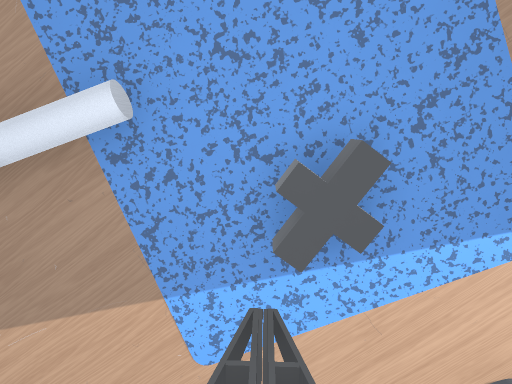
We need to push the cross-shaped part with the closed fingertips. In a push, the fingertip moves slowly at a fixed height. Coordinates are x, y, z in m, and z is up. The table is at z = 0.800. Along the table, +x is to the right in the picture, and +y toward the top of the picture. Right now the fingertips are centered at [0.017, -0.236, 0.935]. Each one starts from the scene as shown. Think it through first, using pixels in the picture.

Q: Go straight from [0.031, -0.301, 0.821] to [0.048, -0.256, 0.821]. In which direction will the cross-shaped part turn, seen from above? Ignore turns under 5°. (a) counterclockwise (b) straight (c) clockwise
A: Center of mass: [326, 204]
Path: [282, 314] to [307, 255]
The line of the push goes through the center of mass.
That leaves almost no lever to turn it.
Answer: b

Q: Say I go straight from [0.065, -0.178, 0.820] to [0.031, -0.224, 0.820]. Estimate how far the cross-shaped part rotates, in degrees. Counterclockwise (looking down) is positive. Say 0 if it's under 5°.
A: Center of mass: [326, 204]
Path: [337, 143] to [285, 210]
Looking along the push, its line passes 0.022 m right of the center of mass.
Pushing on the right turns it counterclockwise.
Answer: 42

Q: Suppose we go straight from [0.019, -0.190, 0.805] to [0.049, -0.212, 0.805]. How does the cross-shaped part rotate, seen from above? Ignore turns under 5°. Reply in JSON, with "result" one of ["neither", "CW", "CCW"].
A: Center of mass: [326, 204]
Path: [267, 159] to [308, 190]
The line of the push goes through the center of mass.
That leaves almost no lever to turn it.
Answer: {"result": "neither"}

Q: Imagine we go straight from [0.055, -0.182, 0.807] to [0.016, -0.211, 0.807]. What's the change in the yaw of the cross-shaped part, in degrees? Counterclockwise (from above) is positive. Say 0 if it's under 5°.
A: Center of mass: [326, 204]
Path: [319, 148] to [263, 188]
Looking along the push, its line passes 0.034 m right of the center of mass.
Pushing on the right turns it counterclockwise.
Answer: 38

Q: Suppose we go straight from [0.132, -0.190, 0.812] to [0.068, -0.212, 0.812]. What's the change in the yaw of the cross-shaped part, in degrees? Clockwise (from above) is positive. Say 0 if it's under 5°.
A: Center of mass: [326, 204]
Path: [432, 161] to [336, 191]
Looking along the push, its line passes 0.006 m right of the center of mass.
Pushing on the right turns it counterclockwise.
Answer: -18
